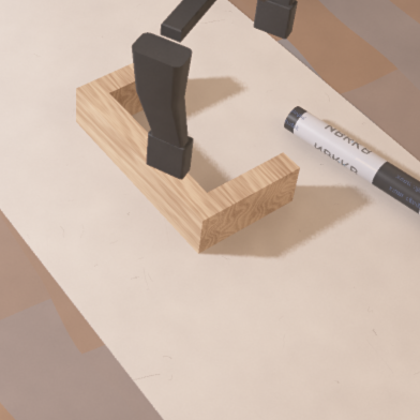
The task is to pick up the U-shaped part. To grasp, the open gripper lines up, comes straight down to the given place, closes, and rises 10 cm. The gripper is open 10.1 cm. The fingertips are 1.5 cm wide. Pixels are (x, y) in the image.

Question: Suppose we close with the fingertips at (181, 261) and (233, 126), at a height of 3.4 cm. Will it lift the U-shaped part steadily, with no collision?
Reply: No
